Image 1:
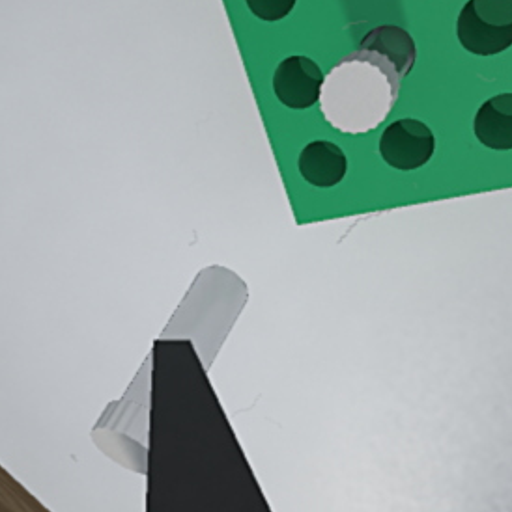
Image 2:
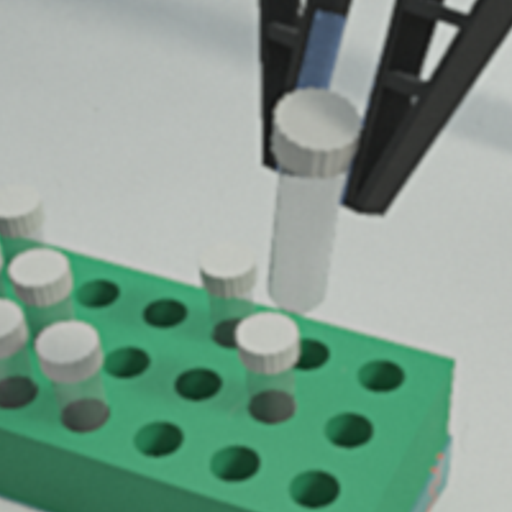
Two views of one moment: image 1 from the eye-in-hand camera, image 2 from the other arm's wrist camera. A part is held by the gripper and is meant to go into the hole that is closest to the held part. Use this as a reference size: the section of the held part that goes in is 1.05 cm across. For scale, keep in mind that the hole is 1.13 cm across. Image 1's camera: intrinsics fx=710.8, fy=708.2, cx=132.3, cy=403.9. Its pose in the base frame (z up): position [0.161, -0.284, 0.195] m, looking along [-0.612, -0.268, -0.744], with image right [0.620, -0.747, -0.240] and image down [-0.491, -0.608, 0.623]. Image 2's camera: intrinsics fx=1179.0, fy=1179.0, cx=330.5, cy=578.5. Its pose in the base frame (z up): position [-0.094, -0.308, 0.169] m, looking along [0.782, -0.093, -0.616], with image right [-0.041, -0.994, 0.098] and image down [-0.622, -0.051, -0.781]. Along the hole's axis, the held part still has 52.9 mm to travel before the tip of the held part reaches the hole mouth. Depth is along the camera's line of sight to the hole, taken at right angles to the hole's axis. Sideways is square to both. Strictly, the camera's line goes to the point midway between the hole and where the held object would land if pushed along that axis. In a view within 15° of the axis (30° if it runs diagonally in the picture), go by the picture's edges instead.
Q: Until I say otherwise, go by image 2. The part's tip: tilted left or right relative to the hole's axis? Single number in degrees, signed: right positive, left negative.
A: -7
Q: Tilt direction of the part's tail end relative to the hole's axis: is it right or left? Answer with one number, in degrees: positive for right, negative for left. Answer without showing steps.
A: 7
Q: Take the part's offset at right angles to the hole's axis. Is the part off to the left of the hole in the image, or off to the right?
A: It's off to the left.
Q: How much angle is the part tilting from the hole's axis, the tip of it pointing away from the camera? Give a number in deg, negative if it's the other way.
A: 10
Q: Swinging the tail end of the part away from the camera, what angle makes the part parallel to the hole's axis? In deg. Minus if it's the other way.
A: 10
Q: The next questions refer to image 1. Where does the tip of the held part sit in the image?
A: [224, 284]
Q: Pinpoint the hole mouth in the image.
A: [322, 164]
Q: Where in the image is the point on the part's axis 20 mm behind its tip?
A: [176, 365]
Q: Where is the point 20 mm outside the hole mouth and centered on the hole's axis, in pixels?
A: [292, 206]
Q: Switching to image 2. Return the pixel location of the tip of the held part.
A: [296, 292]
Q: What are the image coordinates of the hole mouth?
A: [314, 489]
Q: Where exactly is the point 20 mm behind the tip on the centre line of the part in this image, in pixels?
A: [306, 210]
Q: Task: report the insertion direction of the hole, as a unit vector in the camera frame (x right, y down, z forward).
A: [0.01, 0.60, 0.80]
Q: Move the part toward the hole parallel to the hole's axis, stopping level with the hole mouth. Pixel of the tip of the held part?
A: [304, 490]
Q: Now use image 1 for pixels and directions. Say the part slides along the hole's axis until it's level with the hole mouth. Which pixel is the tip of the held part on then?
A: [315, 158]
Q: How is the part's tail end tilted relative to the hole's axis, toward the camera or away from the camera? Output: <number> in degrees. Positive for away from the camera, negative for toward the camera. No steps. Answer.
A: 11
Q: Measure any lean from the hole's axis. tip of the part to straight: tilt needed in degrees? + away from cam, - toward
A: +11°
